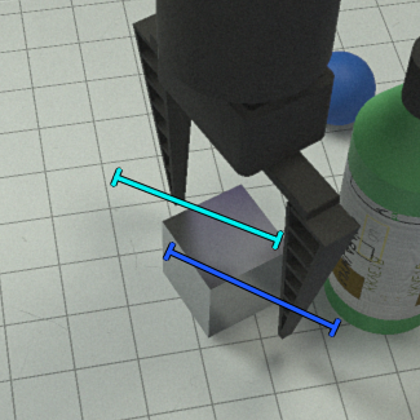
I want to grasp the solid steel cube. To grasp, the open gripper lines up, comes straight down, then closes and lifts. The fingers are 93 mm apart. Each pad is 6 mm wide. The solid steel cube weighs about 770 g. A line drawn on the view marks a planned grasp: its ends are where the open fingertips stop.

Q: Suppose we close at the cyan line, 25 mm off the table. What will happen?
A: It slips out as the fingers close.
